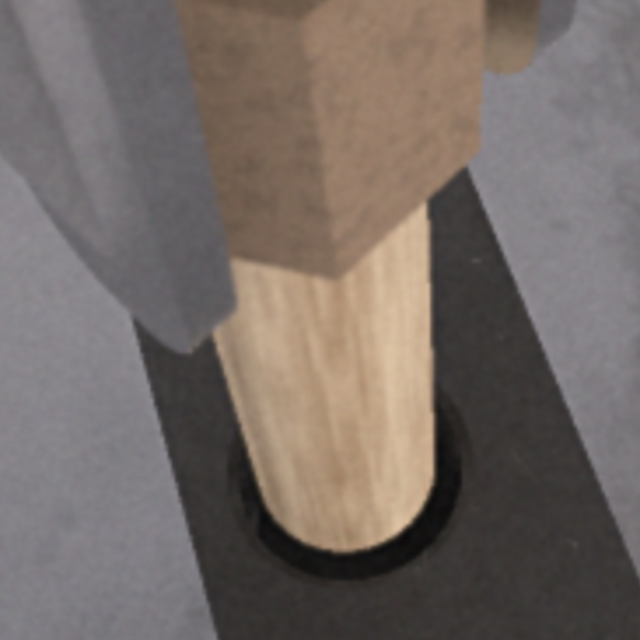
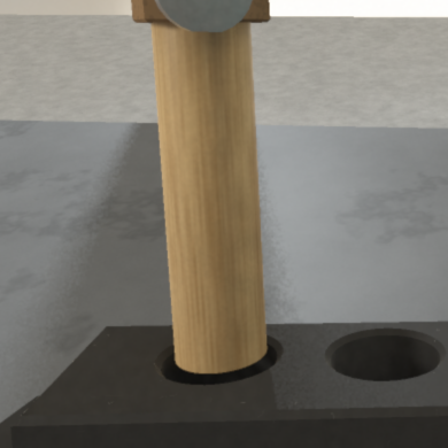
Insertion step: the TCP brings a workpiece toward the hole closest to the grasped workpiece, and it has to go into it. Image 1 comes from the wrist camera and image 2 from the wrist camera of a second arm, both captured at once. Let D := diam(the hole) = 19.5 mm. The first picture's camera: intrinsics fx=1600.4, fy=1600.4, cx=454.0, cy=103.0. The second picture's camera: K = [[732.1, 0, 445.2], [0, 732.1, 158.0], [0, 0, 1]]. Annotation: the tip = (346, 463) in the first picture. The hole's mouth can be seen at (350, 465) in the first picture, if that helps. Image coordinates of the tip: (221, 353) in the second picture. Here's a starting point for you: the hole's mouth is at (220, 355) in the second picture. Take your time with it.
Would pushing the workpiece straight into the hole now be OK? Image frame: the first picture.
Yes. It's lined up and straight, so push it straight in.
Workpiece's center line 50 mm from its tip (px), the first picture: (300, 177)
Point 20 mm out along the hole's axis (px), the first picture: (335, 371)
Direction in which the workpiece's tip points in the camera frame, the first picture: [0.00, 0.54, 0.84]
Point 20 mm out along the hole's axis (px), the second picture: (215, 245)
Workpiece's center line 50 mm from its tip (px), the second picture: (204, 66)
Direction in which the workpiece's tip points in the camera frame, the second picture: [0.00, 0.98, 0.17]
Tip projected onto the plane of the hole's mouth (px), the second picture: (222, 354)
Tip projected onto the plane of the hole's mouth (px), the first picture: (346, 464)
